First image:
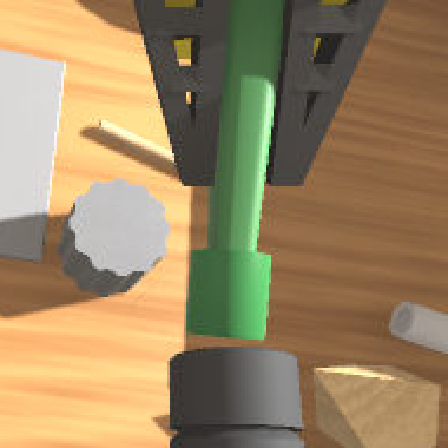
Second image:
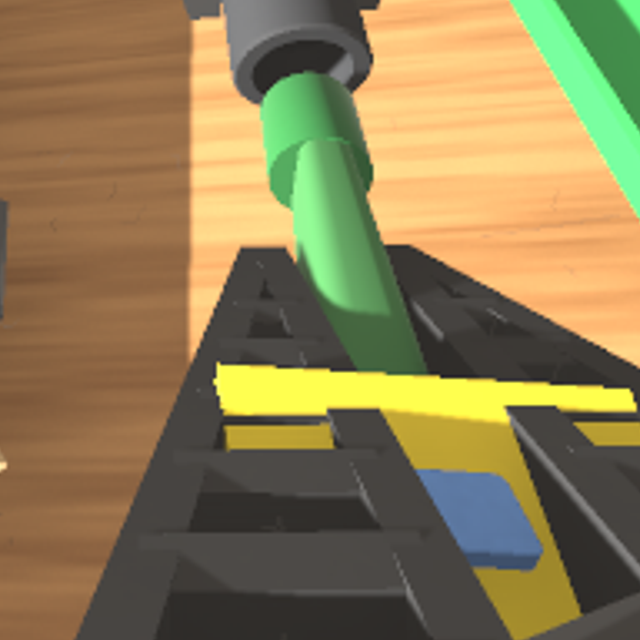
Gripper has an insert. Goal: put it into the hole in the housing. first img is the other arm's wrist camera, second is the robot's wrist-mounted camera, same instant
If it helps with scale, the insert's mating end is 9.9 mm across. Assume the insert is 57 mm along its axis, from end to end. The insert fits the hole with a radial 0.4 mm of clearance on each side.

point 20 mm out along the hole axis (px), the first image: [223, 206]
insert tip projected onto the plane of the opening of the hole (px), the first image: [225, 361]
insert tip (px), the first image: [224, 336]
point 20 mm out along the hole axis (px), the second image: [337, 248]
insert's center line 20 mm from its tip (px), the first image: [235, 178]
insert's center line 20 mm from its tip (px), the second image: [336, 257]
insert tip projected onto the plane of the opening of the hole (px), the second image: [302, 84]
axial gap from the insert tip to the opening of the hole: 3 mm
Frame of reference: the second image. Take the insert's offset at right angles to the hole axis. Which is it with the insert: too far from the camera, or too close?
Too far from the camera, 2 mm.
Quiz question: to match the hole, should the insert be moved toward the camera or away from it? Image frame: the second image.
Toward it
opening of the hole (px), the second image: [302, 72]
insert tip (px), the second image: [307, 108]
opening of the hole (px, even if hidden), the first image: [231, 358]
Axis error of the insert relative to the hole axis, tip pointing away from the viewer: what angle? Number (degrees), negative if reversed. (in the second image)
+16
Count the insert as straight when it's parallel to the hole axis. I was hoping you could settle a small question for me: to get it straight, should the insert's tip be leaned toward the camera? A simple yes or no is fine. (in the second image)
Yes
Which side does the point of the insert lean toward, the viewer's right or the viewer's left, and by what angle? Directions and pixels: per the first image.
The viewer's left, 7°
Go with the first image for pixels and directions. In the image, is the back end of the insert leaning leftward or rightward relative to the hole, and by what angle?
Rightward, 7°
